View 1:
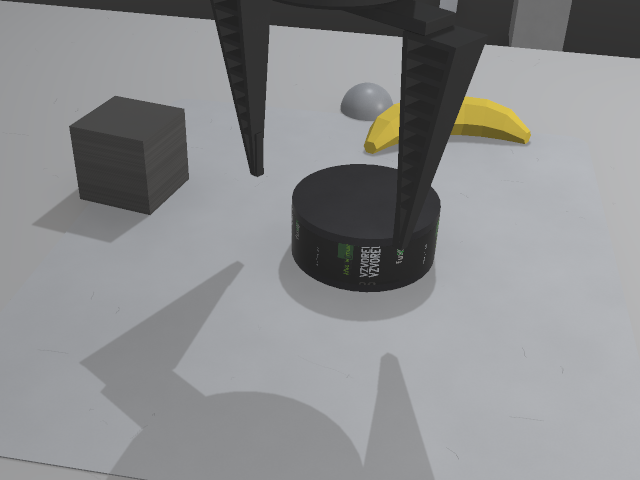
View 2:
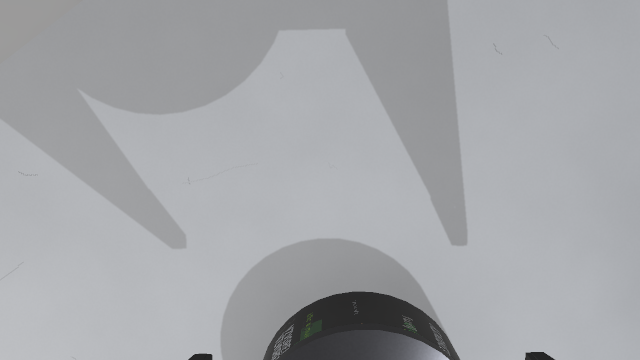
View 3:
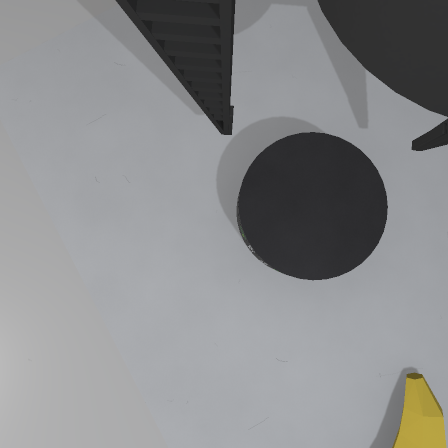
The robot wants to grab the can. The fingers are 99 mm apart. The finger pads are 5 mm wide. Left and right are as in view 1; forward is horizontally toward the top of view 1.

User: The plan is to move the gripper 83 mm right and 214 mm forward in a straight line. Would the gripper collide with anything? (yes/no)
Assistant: no
